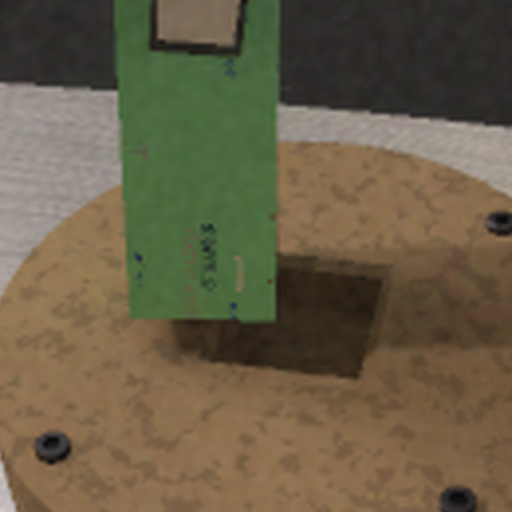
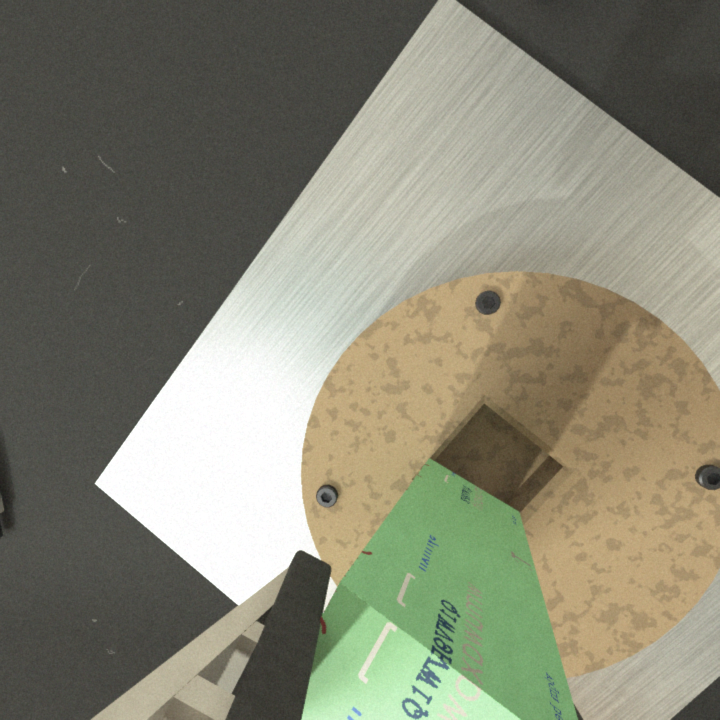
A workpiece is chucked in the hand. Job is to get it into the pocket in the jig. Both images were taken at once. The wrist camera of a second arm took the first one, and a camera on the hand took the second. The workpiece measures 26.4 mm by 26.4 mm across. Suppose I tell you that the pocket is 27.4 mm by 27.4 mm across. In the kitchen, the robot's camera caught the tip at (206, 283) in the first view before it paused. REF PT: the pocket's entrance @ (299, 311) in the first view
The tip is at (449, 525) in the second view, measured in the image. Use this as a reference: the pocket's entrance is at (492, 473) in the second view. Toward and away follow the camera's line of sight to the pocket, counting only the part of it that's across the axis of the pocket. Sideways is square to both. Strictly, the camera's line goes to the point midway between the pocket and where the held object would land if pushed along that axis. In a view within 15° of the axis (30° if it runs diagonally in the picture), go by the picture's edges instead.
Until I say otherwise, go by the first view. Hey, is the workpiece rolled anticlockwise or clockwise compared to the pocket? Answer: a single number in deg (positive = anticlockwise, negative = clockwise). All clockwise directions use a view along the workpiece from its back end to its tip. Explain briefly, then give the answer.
Across its tip, its midline runs from (136, 283) to (276, 284)
Matched to the pocket, that would run from (139, 276) to (274, 291)
So it's rolled about 12° anticlockwise
Answer: 12
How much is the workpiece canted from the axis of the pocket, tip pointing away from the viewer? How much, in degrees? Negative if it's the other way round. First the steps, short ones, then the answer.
Tip at (206, 283)
30 mm back along its center line: (203, 137)
If it were straight, that would be at (193, 157)
The difference has a component of 22.6 px away from the viewer
At about 3.38 px/mm, that's 22.6 / 3.38 = 6.7 mm
Its back end leans asin(6.7 / 30) = 13° that way, so its tip points toward the viewer
Answer: -13
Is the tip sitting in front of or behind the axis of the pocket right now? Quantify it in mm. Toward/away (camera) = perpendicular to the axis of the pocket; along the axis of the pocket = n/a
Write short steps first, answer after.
The first view: tip at (206, 283), pocket at (299, 311)
The second view: tip at (449, 525), pocket at (492, 473)
Let g be the gap along the axis, d the offset away from the first view's camera, and s the offset to the right in the first view
s ≈ -17.0 mm
In the first view it looks 6.0 mm out along the axis: 0.72 g + 0.69 d + 0.03 s = 6.0
In the second view it looks 7.0 mm out along the axis: 0.4 g - 0.72 d - 0.56 s = 7.0
Solving: g = 3.7 mm, d = 5.6 mm
Answer: Behind, 5.6 mm
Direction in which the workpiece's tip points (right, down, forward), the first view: [-0.02, 0.84, 0.54]
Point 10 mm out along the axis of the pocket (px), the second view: (500, 488)
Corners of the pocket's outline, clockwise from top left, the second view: (485, 404), (566, 468), (498, 541), (421, 478)
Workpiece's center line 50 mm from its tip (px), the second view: (422, 639)
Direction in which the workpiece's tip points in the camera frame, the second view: [0.30, 0.06, 0.95]
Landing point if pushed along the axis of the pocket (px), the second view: (448, 518)
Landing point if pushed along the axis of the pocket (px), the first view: (207, 298)
